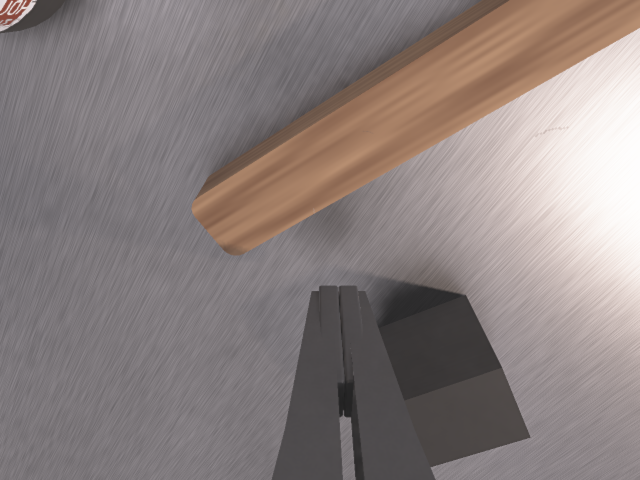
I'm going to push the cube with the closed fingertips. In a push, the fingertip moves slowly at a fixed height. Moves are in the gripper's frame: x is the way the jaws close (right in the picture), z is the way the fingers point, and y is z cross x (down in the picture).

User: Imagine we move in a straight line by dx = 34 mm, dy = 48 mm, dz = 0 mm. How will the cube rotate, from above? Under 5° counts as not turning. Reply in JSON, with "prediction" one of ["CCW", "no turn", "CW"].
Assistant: {"prediction": "CCW"}

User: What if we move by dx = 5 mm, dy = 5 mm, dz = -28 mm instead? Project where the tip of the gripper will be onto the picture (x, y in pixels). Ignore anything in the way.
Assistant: (356, 375)

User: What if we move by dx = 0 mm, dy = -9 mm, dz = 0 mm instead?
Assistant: (338, 280)

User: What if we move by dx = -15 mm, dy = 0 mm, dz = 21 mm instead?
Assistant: (296, 267)

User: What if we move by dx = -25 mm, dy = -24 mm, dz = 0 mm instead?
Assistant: (260, 240)
